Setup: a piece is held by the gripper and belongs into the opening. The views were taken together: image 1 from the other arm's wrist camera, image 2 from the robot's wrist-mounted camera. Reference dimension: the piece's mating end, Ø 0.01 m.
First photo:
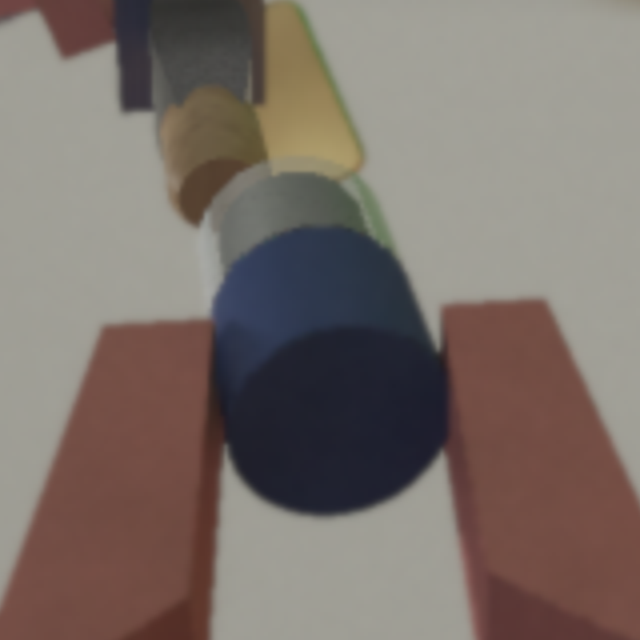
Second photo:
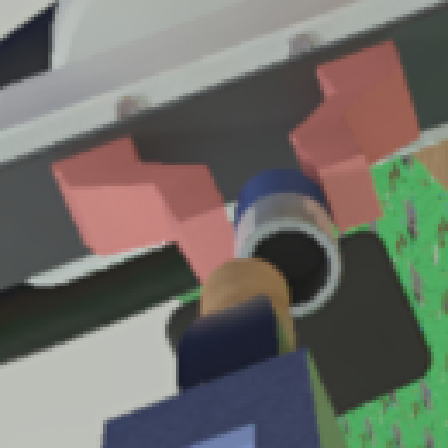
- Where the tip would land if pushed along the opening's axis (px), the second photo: [242, 226]
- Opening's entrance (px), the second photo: [289, 268]
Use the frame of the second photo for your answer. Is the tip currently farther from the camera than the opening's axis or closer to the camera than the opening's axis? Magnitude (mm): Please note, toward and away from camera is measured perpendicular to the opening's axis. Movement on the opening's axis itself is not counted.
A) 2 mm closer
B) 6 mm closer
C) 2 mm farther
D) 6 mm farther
B
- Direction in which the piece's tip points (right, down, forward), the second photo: [-0.11, -0.48, 0.87]
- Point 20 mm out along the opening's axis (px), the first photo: [264, 130]
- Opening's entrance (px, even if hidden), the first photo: [292, 237]
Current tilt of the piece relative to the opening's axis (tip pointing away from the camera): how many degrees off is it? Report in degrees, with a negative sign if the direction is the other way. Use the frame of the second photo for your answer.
-3
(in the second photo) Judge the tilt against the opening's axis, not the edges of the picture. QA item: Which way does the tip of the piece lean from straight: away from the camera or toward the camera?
The tip leans 3° toward the camera.
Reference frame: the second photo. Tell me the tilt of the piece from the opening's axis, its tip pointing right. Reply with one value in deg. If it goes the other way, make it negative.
0
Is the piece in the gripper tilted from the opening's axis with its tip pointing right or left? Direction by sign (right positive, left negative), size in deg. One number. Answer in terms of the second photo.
0
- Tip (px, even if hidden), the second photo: [244, 291]
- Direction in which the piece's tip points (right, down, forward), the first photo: [0.23, 0.43, -0.87]
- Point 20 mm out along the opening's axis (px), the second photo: [297, 327]
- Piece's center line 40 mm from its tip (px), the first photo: [191, 27]
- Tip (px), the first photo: [222, 196]
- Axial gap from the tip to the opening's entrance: 23 mm
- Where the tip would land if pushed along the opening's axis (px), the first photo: [246, 329]
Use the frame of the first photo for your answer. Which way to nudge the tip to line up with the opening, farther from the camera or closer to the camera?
Closer
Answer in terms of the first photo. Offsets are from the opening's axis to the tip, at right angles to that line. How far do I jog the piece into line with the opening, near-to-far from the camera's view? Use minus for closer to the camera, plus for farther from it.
-7 mm
